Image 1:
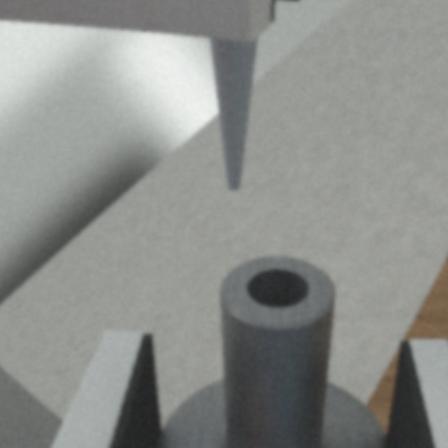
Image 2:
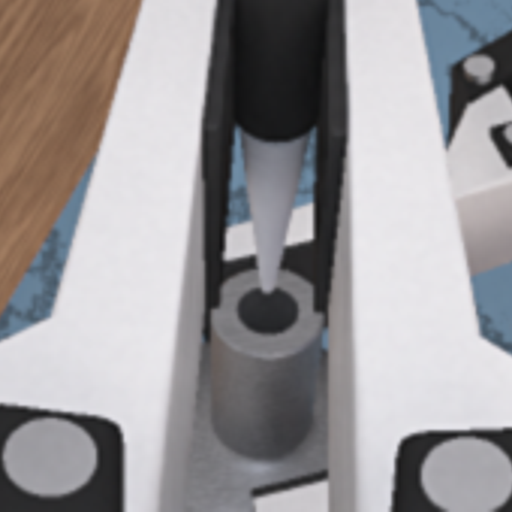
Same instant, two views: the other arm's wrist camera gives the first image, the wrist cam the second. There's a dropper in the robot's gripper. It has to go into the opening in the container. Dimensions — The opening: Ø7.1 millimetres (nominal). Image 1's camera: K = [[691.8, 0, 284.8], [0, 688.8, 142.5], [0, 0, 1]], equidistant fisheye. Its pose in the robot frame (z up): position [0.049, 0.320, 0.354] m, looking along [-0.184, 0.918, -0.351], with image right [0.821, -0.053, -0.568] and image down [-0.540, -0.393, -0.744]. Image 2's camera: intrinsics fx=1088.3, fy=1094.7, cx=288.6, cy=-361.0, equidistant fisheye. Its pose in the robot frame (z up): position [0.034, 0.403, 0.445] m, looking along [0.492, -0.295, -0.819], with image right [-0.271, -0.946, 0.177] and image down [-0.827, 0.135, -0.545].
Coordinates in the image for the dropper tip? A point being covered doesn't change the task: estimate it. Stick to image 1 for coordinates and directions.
(234, 187)
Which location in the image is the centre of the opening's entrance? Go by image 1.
(278, 287)
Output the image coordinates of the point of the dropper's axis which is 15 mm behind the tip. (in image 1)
(233, 52)
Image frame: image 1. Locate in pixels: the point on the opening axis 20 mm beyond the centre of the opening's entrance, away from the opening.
(282, 127)
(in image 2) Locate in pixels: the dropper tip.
(267, 287)
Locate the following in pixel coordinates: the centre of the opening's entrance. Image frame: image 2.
(268, 310)
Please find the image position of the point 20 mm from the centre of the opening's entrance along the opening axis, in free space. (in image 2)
(274, 203)
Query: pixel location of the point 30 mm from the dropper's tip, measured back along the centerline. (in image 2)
(277, 87)
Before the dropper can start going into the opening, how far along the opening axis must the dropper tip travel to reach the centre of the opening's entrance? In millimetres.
12 mm
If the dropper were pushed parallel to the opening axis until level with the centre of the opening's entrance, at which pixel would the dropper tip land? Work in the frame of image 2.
(264, 346)
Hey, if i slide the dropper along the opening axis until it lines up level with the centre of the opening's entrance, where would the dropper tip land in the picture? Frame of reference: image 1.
(235, 277)
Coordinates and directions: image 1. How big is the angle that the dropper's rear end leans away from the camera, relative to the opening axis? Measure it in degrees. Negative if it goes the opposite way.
0.4
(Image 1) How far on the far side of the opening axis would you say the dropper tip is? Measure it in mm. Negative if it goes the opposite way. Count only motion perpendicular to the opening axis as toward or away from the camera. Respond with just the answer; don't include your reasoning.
2
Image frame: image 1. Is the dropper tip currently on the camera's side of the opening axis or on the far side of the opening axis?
Far side
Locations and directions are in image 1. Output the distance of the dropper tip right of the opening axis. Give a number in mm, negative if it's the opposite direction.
-5
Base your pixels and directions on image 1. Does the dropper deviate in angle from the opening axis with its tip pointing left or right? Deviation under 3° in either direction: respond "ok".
ok
